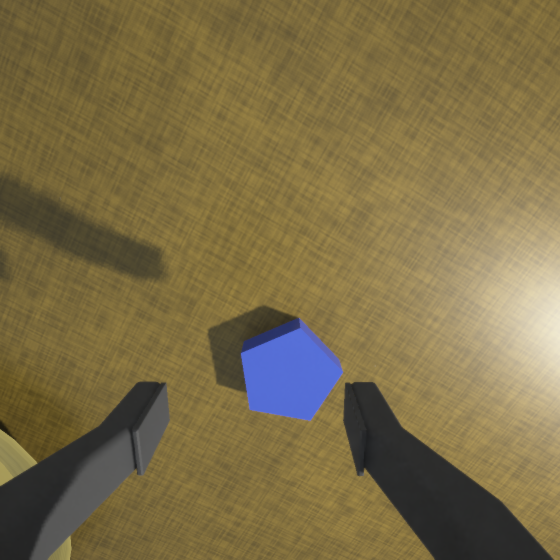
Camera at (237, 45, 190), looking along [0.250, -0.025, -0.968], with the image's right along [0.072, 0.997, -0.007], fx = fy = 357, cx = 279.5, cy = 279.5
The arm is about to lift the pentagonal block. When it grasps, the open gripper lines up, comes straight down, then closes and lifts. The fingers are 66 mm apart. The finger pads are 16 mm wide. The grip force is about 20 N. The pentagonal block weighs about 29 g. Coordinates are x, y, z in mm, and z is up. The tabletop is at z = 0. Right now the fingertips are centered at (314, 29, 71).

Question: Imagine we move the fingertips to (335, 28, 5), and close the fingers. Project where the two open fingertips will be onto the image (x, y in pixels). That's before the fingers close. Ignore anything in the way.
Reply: (207, 366) and (323, 366)

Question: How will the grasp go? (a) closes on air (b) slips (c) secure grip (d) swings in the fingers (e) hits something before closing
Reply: e

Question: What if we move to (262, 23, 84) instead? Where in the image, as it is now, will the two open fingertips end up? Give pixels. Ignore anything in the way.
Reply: (109, 278) and (325, 278)

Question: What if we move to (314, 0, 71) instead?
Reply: (93, 405) and (267, 406)
